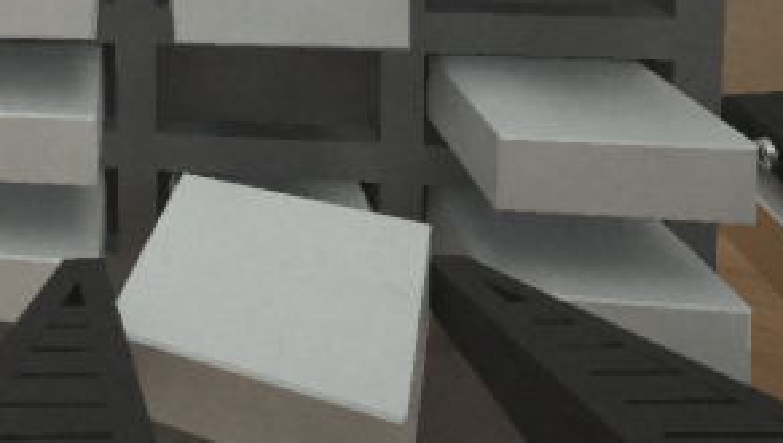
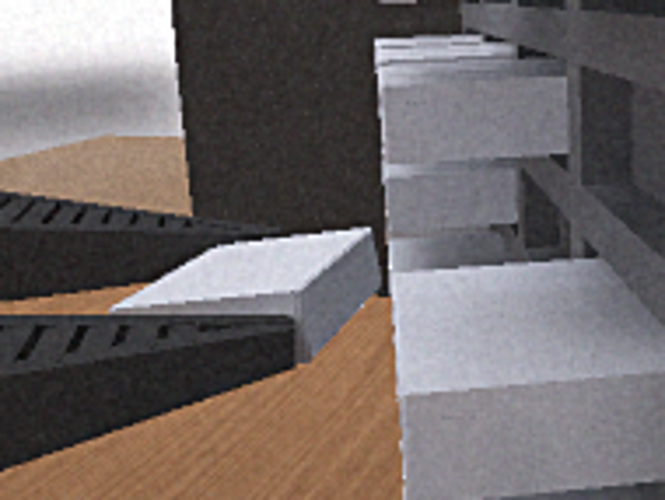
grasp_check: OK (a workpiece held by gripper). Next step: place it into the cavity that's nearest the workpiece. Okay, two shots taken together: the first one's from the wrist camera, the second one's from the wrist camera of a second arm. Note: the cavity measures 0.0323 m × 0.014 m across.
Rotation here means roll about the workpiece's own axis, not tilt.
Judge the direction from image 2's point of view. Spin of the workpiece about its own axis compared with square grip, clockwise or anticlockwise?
clockwise
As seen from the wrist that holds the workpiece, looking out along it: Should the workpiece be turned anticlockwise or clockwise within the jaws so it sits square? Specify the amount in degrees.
5.3° clockwise
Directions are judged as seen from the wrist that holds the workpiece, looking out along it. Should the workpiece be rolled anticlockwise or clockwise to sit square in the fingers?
clockwise
